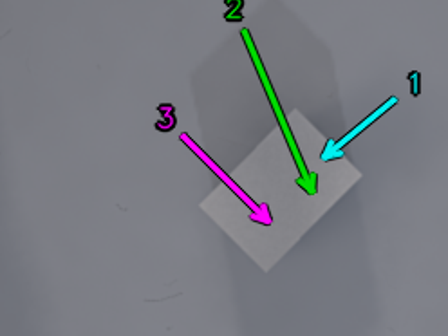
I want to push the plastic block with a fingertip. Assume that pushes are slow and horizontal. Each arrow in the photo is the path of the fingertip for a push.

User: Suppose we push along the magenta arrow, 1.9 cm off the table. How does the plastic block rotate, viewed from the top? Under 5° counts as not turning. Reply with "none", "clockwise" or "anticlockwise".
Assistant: anticlockwise
